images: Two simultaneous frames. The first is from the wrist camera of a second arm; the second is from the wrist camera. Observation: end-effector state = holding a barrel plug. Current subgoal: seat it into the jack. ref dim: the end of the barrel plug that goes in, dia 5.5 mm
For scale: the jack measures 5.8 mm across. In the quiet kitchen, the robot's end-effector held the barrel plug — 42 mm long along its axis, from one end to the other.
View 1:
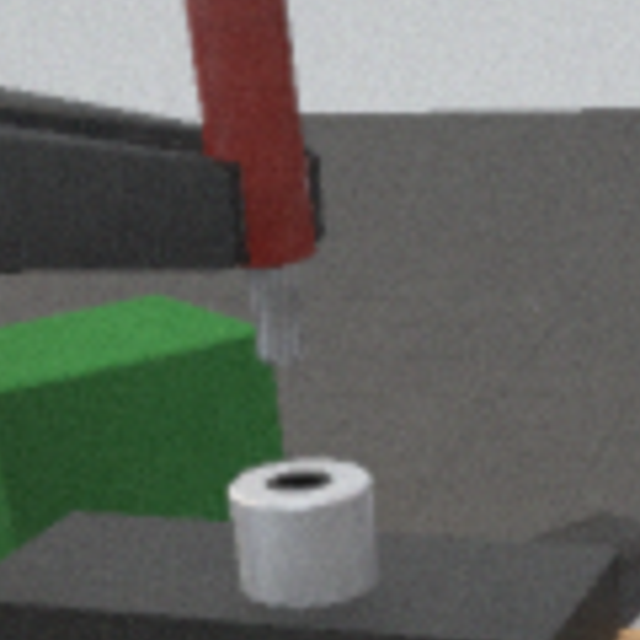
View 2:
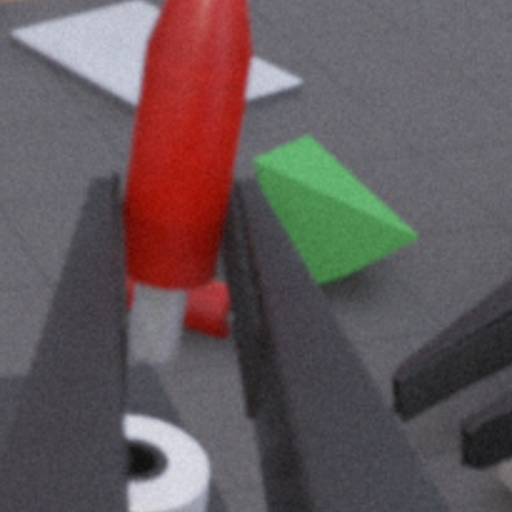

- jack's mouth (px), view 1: (299, 481)
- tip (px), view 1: (283, 360)
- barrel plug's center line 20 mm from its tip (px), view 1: (256, 162)
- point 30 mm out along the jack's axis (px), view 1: (268, 198)
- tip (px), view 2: (151, 353)
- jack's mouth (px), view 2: (131, 459)
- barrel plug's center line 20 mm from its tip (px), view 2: (177, 188)
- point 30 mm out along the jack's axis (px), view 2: (154, 223)
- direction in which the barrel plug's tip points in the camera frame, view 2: [-0.10, 0.89, 0.45]
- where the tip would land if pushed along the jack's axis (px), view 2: (141, 457)
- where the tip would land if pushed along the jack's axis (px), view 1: (297, 484)

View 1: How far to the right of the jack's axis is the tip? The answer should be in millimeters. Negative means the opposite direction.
-0.4

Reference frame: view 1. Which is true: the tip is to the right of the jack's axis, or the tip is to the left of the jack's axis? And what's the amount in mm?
0.4 mm left

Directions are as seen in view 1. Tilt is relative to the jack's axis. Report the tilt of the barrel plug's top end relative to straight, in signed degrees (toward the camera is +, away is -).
+2.7°

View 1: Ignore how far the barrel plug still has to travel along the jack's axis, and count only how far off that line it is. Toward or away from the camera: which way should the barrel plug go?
Away from the camera

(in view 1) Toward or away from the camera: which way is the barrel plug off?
Toward the camera
